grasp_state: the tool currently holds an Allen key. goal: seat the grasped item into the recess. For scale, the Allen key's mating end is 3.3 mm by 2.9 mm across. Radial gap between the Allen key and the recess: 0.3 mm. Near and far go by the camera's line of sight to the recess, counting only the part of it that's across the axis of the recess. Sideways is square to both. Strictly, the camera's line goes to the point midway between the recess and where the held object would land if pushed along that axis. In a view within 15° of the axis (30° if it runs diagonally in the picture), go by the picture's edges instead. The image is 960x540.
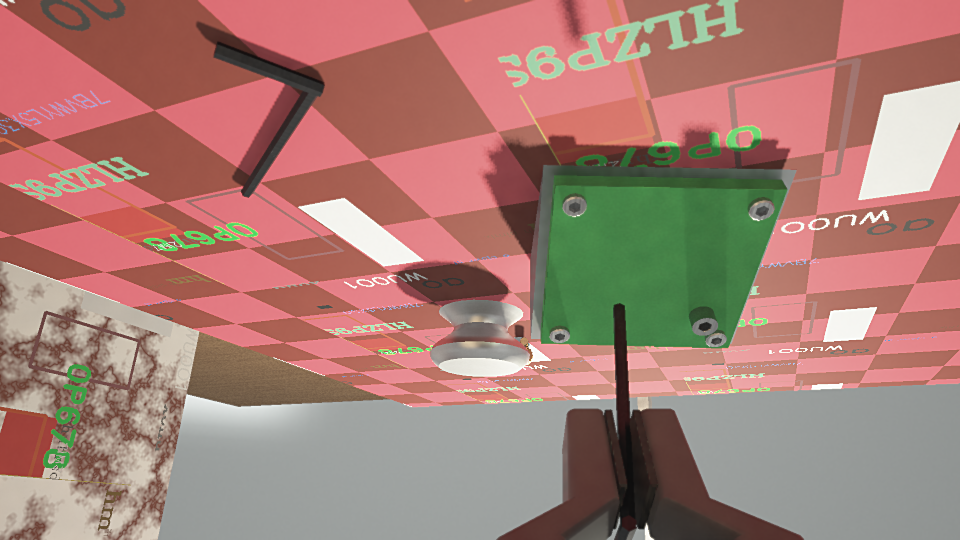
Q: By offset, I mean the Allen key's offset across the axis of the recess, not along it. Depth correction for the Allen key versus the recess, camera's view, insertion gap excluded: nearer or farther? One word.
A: farther

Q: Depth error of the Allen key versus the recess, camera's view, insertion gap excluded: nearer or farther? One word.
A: nearer

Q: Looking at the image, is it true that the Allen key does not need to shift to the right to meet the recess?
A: No

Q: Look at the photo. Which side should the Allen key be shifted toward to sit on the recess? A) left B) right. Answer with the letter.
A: B

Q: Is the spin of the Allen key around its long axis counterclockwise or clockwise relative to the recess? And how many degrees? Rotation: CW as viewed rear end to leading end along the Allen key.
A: Unclear from this view: somewhere between 26° clockwise and 5° counterclockwise. I'd look again from closer, or from another side.

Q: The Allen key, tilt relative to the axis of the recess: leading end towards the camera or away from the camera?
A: towards

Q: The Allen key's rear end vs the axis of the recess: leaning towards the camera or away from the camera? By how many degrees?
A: 4° away

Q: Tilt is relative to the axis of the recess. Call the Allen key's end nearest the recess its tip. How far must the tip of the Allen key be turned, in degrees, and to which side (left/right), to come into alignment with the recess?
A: 6 degrees, left

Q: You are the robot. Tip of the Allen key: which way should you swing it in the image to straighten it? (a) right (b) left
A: b
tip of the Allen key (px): (618, 306)
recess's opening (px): (705, 327)
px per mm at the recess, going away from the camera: 2.3
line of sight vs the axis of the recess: 48°
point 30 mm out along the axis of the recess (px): (731, 409)
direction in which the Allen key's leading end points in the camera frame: [0.12, -0.72, 0.68]
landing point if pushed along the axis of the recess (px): (613, 275)
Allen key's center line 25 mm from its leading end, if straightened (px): (632, 381)
